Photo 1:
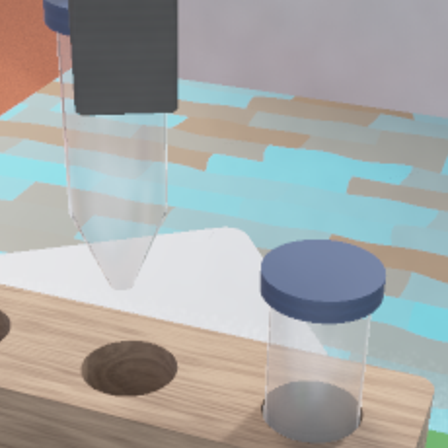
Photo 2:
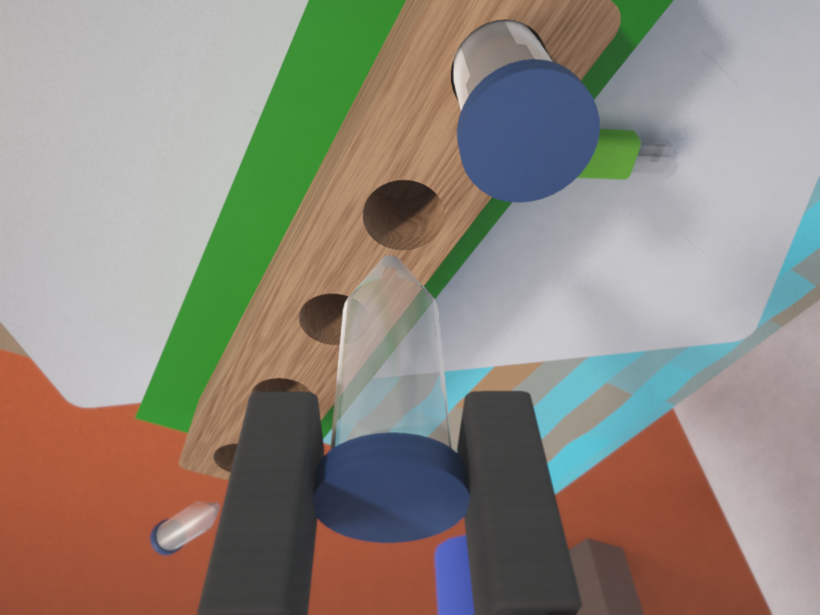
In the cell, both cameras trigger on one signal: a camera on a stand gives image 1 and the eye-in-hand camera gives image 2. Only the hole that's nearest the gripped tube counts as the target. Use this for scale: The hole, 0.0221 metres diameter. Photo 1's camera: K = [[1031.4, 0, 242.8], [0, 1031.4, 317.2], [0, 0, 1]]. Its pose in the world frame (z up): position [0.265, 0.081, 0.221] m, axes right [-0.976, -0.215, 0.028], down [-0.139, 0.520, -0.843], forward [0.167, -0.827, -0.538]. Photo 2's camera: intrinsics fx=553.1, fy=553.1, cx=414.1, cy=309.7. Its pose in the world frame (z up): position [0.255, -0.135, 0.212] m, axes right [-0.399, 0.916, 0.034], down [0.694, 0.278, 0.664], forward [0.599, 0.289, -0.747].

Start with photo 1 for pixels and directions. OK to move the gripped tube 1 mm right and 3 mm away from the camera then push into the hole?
No. That move goes the wrong way. Move the gripped tube 1 mm right and 3 mm towards the camera. Then guide it straight in.
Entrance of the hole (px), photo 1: (129, 367)
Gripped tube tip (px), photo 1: (121, 284)
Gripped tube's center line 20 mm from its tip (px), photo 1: (118, 202)
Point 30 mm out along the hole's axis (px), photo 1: (125, 252)
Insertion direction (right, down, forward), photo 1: [-0.03, 0.84, 0.54]
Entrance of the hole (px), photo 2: (403, 216)
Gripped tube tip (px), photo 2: (390, 263)
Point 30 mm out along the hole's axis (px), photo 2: (406, 287)
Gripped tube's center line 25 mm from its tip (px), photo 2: (390, 335)
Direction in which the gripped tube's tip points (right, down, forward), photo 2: [-0.03, -0.66, 0.75]
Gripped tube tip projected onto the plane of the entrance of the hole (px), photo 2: (390, 219)
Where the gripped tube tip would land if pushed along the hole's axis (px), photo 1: (124, 359)
